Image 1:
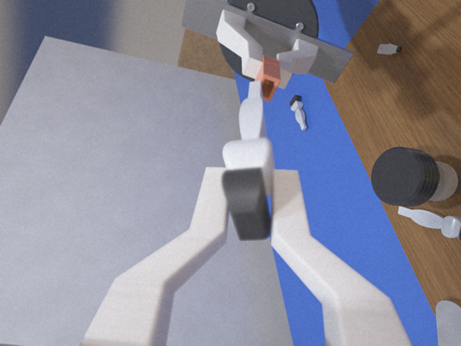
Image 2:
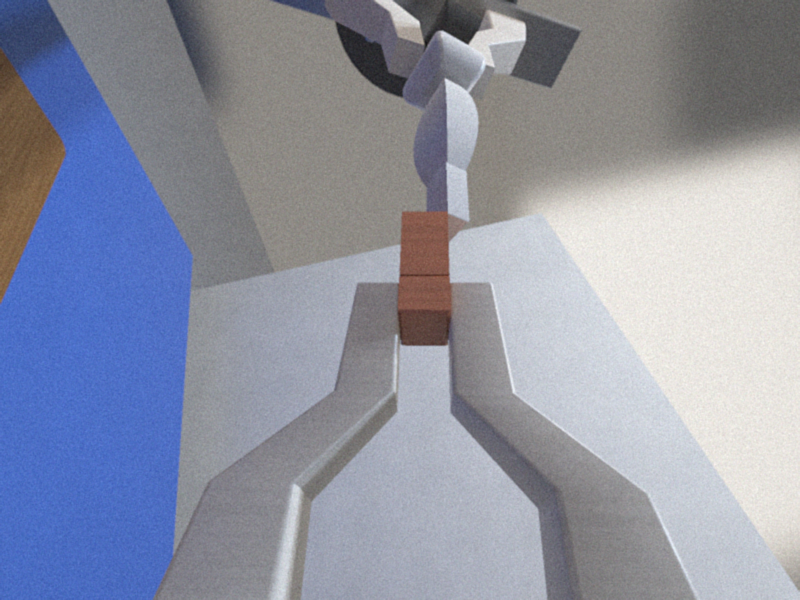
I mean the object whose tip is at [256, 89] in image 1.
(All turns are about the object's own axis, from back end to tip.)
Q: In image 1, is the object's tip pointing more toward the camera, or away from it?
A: away
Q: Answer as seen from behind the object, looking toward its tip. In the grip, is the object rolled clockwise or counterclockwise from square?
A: counterclockwise
